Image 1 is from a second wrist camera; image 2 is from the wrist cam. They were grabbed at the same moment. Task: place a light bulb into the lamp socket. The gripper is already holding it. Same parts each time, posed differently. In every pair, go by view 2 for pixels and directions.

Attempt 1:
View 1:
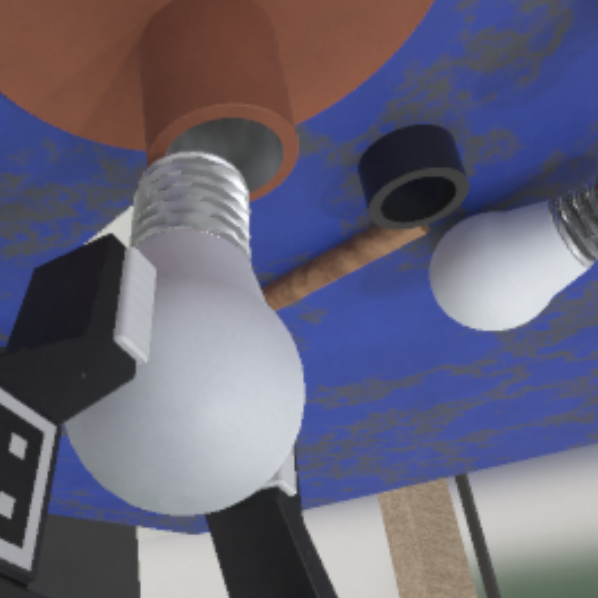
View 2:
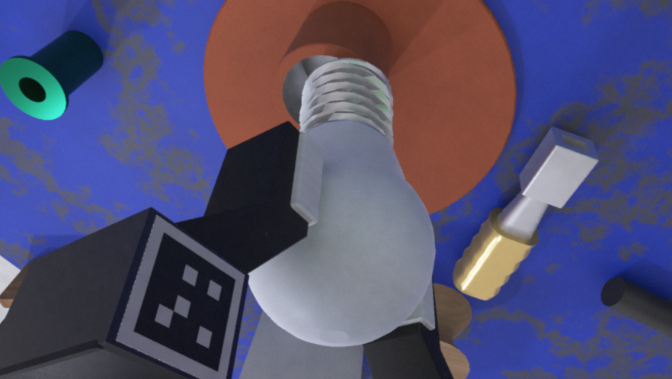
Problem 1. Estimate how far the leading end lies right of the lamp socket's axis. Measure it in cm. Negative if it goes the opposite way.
+0.55

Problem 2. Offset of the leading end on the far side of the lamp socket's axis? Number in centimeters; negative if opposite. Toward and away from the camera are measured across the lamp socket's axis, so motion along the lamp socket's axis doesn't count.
-0.68

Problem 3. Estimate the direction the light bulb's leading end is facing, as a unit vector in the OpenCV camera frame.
[0.04, -0.79, 0.62]

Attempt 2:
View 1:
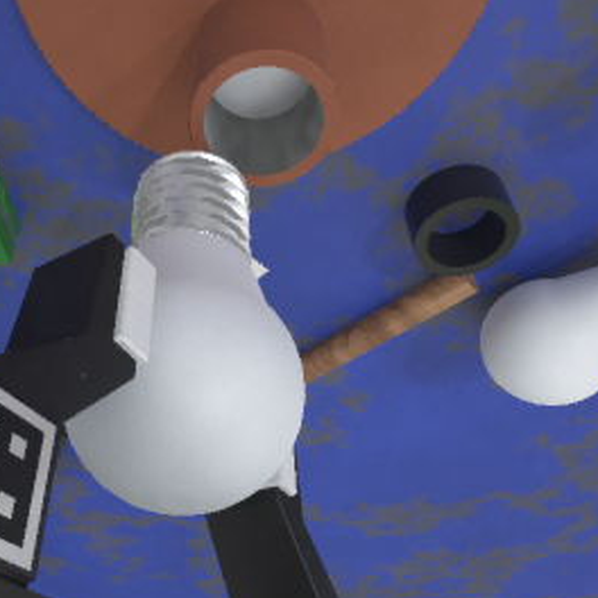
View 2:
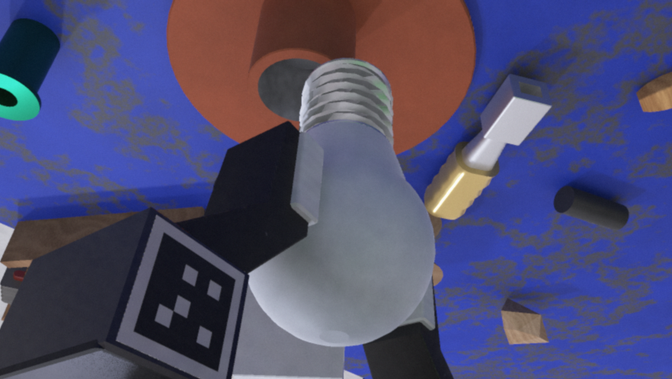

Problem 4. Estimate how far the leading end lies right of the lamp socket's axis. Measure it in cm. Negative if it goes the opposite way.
+1.43

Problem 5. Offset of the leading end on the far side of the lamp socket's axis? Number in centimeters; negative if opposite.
-1.26

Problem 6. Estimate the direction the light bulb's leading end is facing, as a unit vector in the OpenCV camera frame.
[0.04, -0.79, 0.62]
